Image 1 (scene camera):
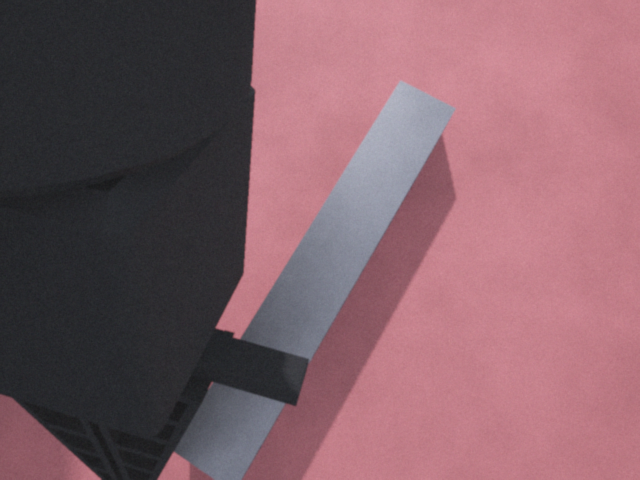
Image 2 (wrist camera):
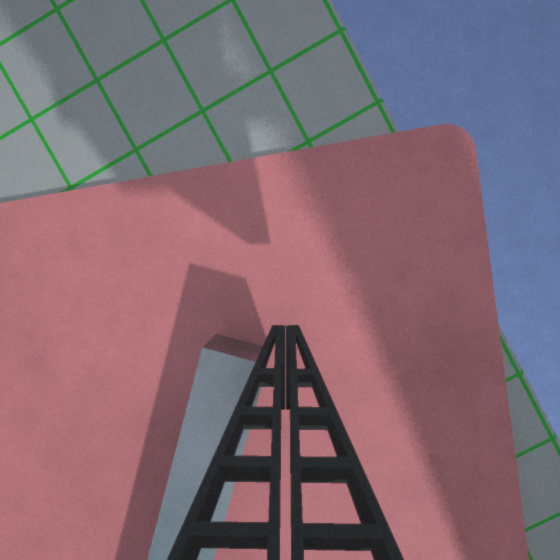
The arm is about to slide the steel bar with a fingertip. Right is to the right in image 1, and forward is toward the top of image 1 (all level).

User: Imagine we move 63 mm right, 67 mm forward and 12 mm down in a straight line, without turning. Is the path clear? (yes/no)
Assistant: no
